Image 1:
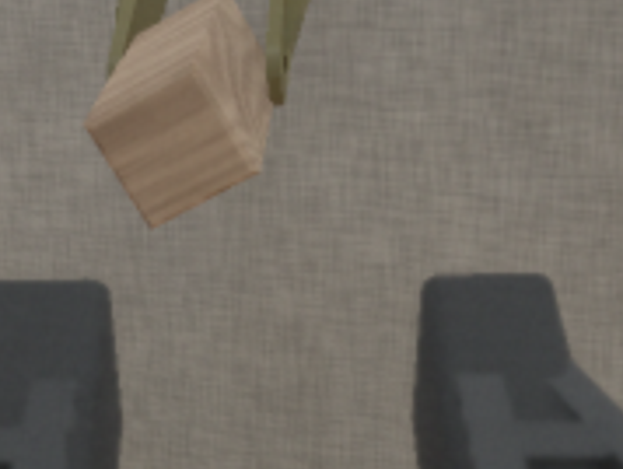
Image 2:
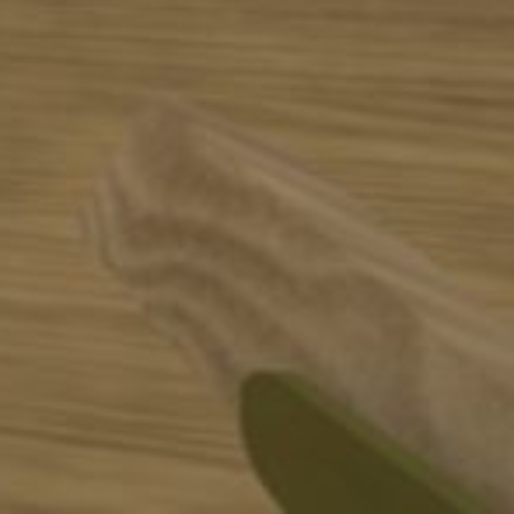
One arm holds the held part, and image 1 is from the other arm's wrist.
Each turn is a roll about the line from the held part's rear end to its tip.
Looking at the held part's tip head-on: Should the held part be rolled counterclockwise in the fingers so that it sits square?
no
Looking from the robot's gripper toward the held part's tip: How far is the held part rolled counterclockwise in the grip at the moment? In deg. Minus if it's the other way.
-25.3
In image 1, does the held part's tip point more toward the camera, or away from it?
toward
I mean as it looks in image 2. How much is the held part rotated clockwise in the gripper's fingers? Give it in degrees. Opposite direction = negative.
25.3
